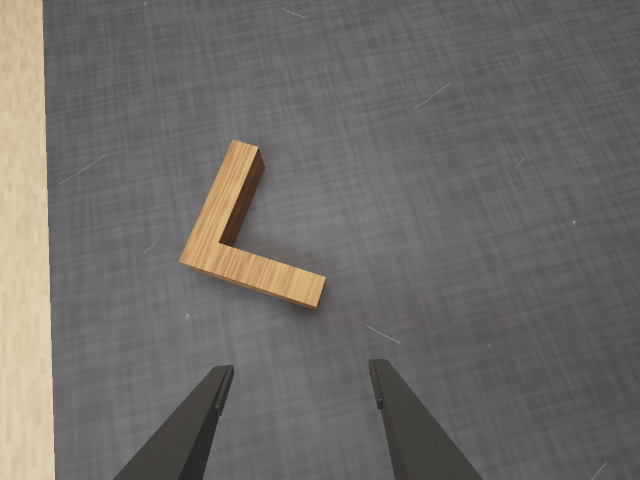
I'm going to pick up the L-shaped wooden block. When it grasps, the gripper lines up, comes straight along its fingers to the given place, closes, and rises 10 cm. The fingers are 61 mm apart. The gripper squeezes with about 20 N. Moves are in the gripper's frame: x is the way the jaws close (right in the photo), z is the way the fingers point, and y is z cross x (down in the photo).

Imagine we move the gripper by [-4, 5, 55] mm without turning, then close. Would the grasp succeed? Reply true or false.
false

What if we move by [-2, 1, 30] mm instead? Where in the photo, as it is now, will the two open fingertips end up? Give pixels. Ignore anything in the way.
[243, 332] and [357, 328]
